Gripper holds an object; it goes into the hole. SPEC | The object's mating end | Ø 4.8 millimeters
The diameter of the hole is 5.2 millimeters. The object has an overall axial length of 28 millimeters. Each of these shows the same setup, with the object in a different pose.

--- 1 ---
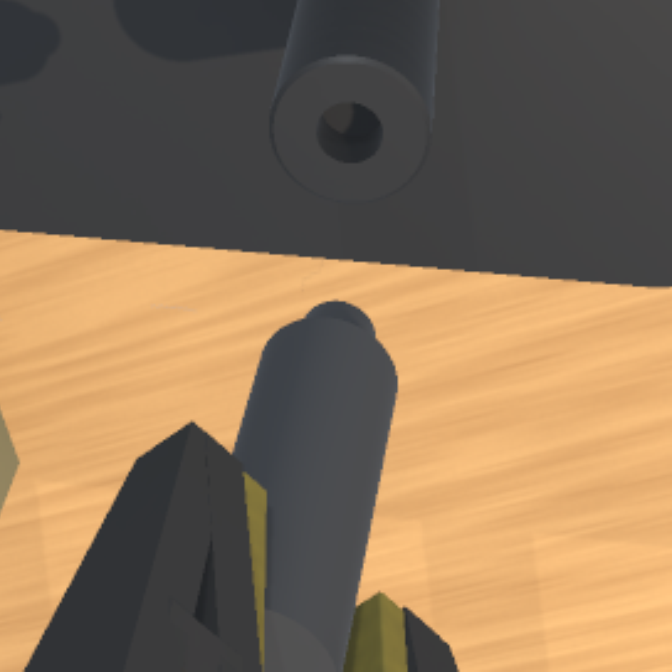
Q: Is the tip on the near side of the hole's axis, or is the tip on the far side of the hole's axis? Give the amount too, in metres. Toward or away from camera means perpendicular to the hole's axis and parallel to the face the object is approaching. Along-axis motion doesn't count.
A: Far side, 0.0012 m

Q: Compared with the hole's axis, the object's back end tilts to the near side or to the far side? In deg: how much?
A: Far side, 4°
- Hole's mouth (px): (349, 132)
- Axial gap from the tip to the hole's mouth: 0.0252 m

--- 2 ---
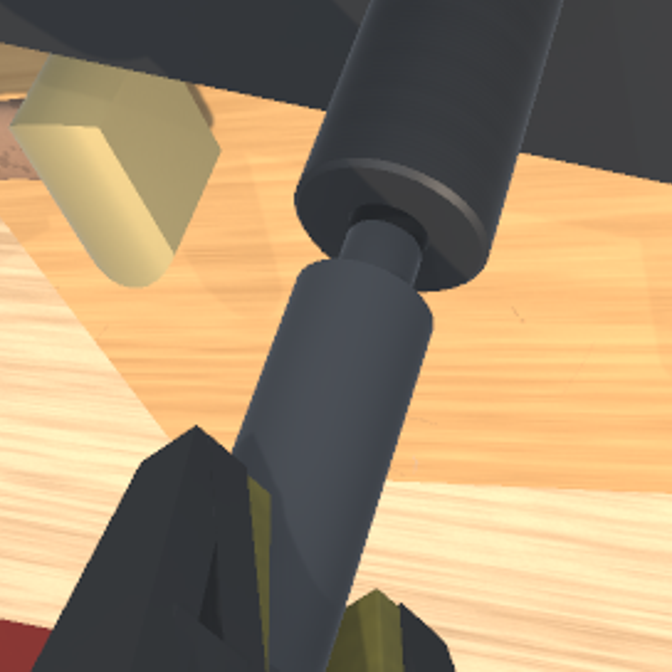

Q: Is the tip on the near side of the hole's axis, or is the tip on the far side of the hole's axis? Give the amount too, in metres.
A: Near side, 0.0001 m

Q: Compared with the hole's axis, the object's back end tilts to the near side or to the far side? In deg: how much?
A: 0°
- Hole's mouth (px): (388, 231)
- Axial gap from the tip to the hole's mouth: 0.0011 m

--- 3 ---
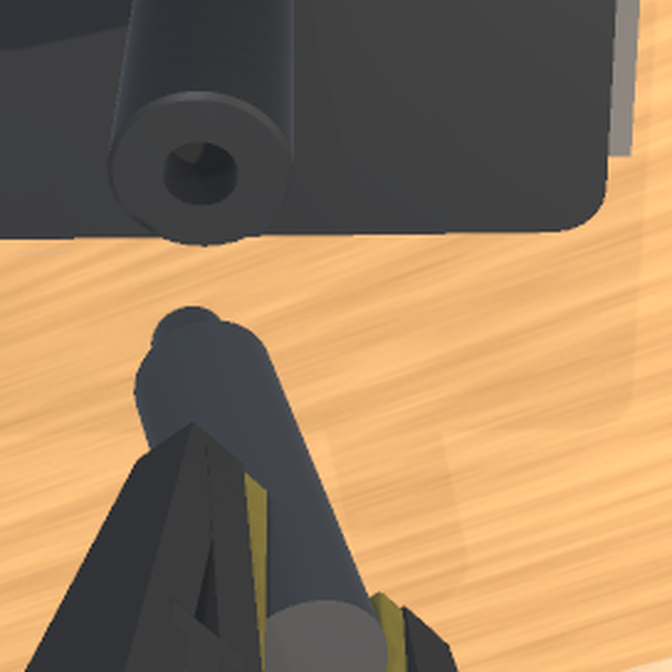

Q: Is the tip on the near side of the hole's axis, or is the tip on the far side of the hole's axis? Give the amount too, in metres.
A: Far side, 0.0057 m

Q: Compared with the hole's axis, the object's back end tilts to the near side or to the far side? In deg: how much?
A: Near side, 7°
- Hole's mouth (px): (200, 174)
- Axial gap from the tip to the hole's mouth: 0.0096 m

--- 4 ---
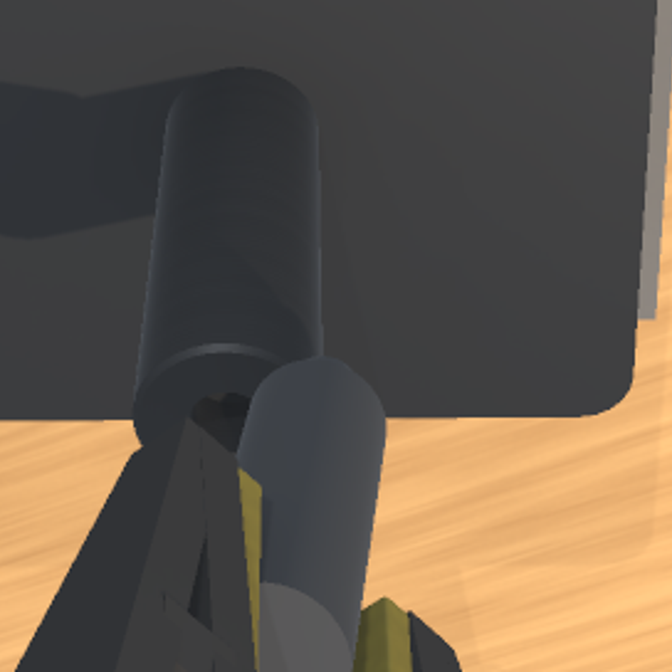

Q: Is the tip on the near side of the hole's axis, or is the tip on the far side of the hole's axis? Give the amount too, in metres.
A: Near side, 0.0038 m

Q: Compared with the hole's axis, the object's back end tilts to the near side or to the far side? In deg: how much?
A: Near side, 15°
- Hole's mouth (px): (227, 422)
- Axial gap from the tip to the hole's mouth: 0.0008 m

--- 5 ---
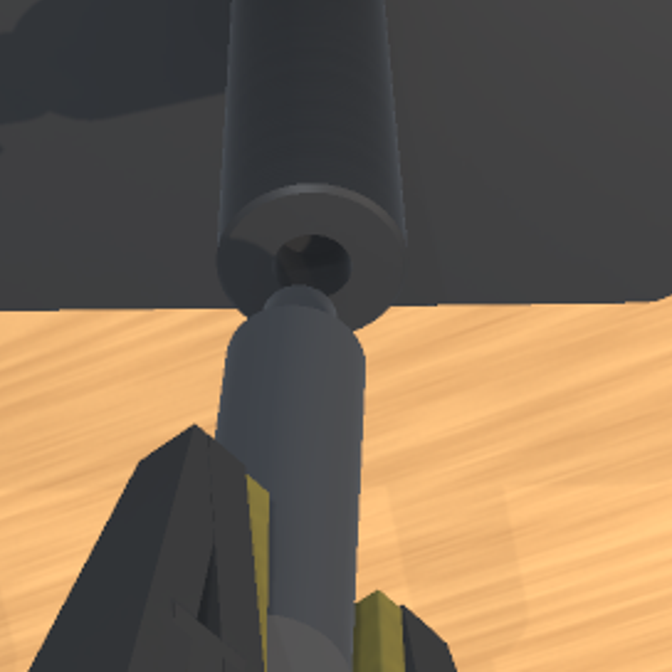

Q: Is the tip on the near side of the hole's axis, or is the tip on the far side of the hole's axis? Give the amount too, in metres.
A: Far side, 0.0010 m

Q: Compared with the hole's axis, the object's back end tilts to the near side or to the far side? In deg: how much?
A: Near side, 2°
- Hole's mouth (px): (312, 266)
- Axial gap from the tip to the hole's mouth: 0.0035 m

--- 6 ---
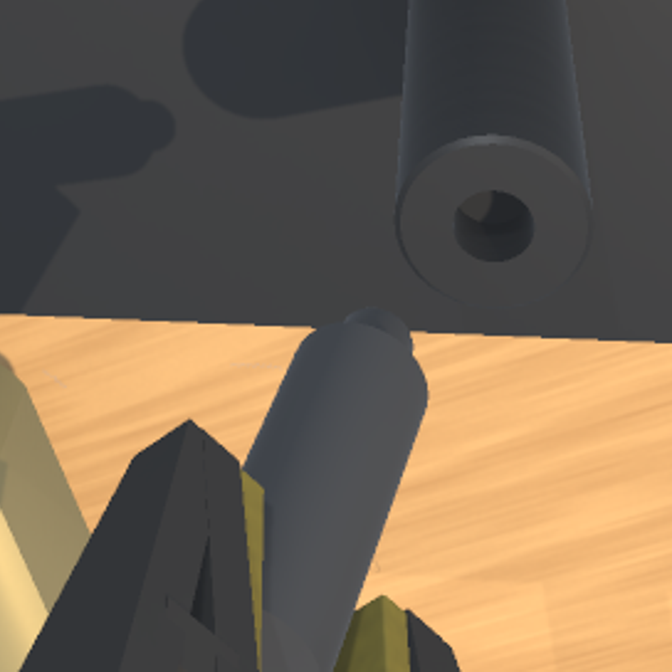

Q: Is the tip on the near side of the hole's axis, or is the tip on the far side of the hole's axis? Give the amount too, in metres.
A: Far side, 0.0070 m

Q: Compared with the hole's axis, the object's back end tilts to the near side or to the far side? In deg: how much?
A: Far side, 1°
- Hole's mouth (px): (493, 226)
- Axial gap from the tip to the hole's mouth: 0.0028 m

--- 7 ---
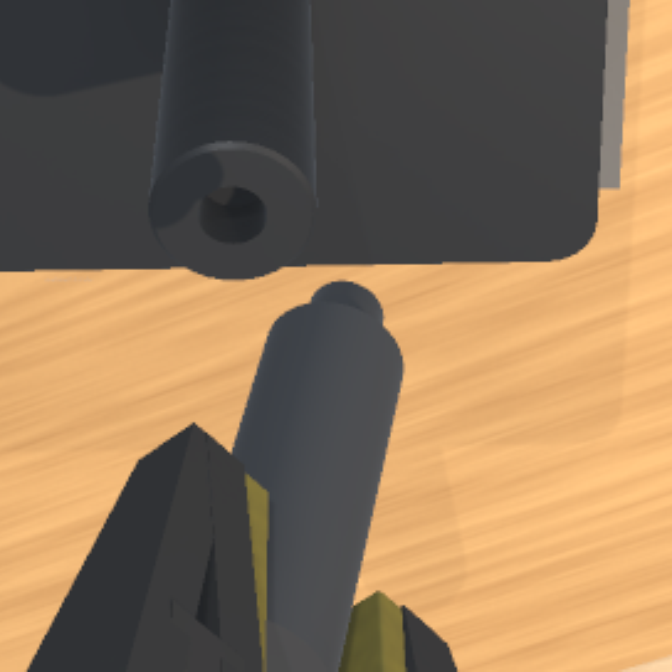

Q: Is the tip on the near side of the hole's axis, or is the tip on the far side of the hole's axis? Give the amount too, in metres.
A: Near side, 0.0064 m

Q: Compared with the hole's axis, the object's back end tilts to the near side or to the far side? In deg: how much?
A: 0°
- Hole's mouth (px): (232, 215)
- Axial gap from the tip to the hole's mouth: 0.0185 m

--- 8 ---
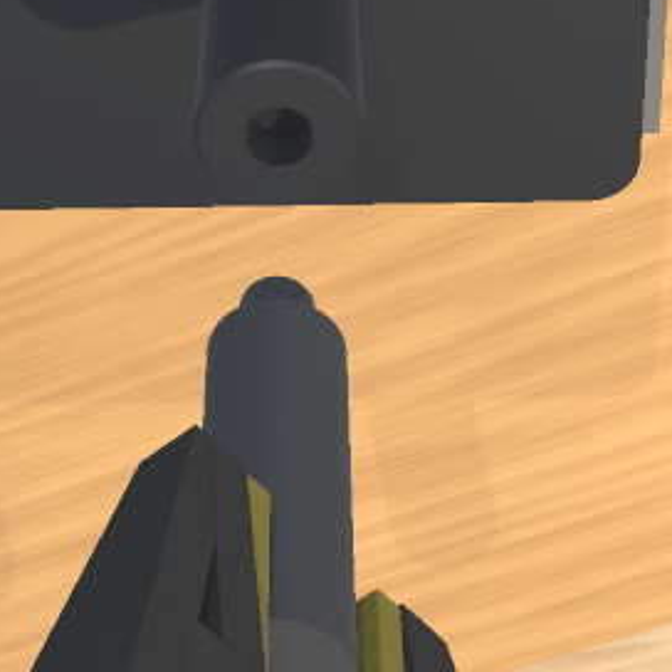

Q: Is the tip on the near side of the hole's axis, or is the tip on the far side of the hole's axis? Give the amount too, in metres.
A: 0.0000 m

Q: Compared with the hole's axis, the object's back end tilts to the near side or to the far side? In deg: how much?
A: 0°
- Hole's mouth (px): (279, 136)
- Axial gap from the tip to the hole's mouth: 0.0187 m
